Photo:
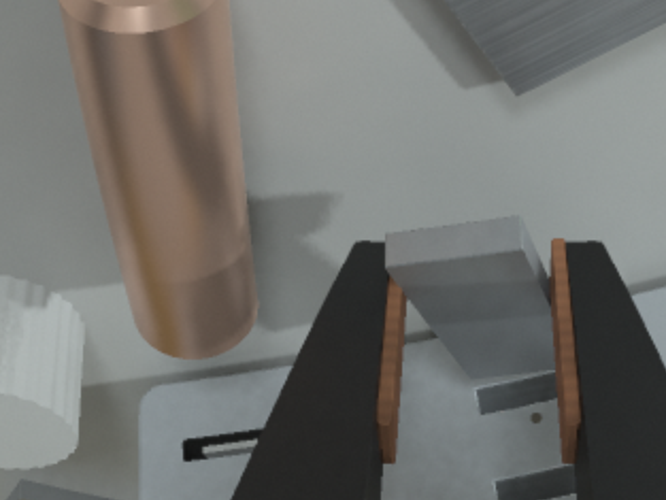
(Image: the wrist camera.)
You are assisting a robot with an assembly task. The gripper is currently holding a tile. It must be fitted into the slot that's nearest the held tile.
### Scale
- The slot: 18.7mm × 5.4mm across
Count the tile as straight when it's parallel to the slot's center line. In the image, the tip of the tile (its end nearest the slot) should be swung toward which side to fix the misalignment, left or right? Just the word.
left
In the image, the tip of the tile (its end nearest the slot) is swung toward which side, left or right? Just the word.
right
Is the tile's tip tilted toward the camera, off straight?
No.
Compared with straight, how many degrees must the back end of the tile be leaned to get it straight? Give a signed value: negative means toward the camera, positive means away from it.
+9°
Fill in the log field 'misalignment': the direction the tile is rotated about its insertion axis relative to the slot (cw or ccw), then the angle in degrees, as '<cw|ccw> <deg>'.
cw 9
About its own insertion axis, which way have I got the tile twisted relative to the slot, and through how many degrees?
Clockwise, through 9 degrees.
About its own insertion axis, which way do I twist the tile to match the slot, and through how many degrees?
Counterclockwise, through 9 degrees.
